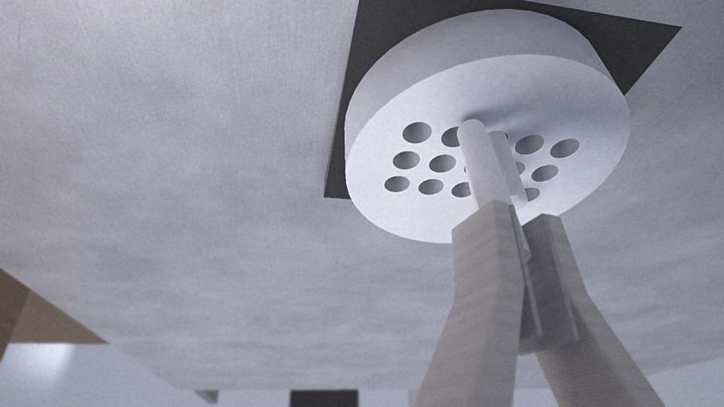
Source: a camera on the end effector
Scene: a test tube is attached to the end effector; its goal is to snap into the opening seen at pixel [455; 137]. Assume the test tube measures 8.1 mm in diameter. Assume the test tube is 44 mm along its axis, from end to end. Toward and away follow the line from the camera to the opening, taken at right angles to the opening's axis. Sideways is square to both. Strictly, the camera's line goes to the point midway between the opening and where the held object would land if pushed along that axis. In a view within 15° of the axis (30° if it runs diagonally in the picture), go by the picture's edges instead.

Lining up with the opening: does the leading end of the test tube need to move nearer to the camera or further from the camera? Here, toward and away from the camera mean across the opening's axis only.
further
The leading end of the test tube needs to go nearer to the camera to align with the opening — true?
no
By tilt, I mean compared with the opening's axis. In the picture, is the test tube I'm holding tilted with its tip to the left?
Yes
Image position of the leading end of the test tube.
[470, 128]
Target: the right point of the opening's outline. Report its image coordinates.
[470, 133]
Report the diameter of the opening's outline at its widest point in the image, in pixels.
30 px
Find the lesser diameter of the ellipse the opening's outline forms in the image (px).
20 px
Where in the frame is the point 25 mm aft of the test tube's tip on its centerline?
[492, 195]
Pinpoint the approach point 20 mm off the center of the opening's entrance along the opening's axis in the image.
[468, 188]
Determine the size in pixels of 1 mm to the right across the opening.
3.4
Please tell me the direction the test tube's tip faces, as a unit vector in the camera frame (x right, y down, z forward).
[-0.06, -0.78, 0.62]
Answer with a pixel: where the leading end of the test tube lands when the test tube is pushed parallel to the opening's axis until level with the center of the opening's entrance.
[468, 122]
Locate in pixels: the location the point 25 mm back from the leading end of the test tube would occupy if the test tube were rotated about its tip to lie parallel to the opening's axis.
[489, 197]
